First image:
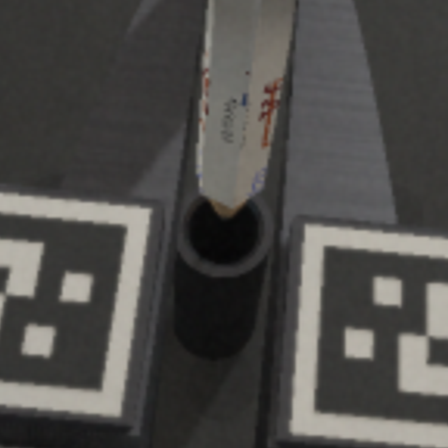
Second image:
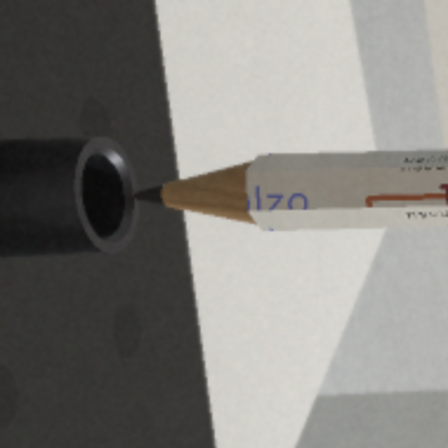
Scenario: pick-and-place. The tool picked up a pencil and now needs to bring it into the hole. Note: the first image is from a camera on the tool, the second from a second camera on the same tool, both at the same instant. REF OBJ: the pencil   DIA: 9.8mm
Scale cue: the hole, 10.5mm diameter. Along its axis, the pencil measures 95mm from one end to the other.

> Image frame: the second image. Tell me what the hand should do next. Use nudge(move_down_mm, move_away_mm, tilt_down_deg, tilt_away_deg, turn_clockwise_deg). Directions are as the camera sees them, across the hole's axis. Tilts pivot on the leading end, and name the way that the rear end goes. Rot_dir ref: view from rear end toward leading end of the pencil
nudge(-0.2, -0.3, 0, 0, 0)
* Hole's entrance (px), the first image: (223, 227)
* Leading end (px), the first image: (224, 217)
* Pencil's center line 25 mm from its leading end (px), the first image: (233, 143)
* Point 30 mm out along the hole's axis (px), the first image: (232, 140)
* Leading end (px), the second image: (136, 196)
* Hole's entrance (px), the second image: (109, 195)
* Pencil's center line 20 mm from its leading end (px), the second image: (296, 191)
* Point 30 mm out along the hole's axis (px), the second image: (350, 187)
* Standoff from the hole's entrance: 3.2 mm
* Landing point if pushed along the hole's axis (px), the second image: (110, 196)
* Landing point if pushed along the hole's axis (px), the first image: (223, 225)
